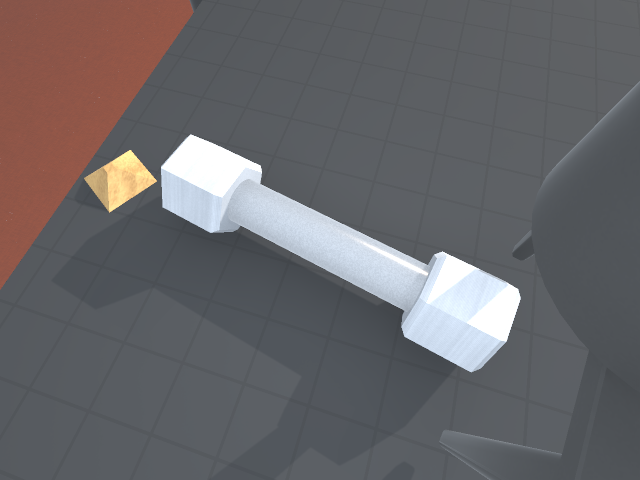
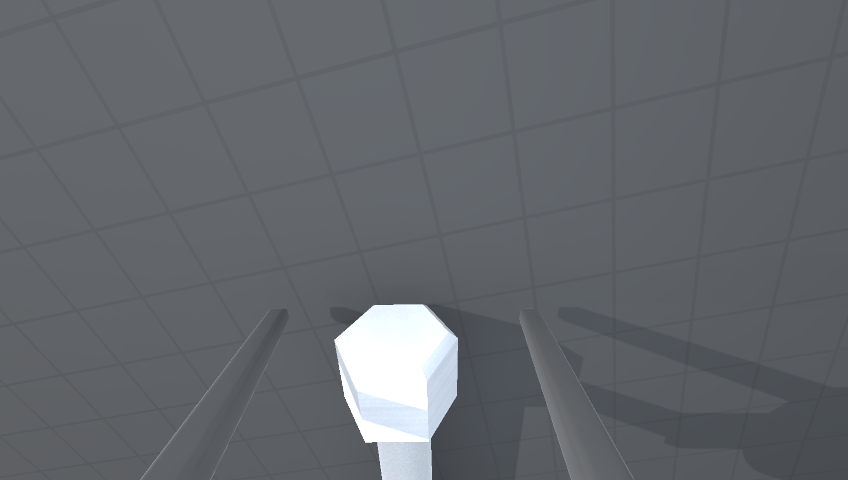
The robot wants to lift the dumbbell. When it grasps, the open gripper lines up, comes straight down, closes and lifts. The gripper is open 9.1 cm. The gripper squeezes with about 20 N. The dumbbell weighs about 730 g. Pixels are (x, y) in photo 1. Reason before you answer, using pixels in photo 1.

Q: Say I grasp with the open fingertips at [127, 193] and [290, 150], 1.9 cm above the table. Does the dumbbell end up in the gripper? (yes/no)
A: Way in: clear.
The fingers overlap it by 2.2 cm from their tips.
They meet a corner or a slope.
That's too steep for friction to hold.
Answer: no
